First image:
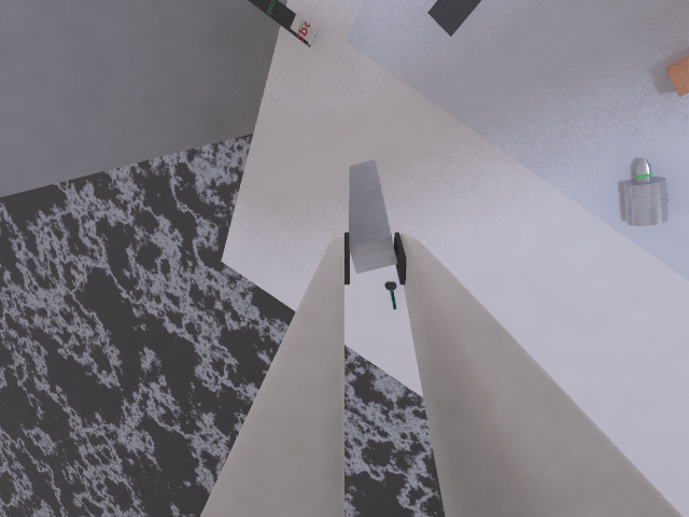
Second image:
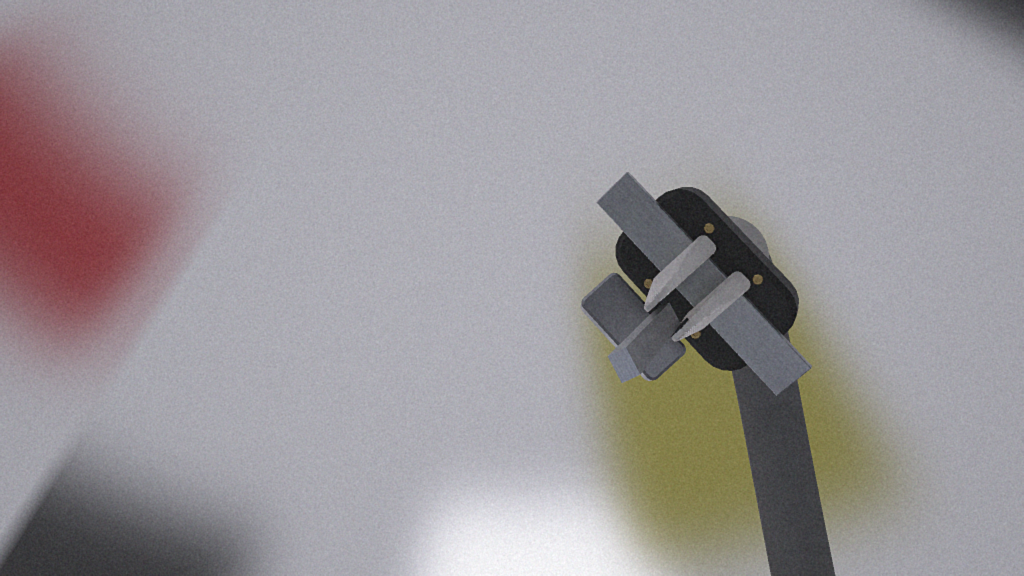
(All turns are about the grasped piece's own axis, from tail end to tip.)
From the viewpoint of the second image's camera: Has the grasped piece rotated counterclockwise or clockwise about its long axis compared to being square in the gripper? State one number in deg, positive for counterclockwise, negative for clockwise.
-15

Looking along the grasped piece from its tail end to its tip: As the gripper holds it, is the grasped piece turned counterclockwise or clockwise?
counterclockwise
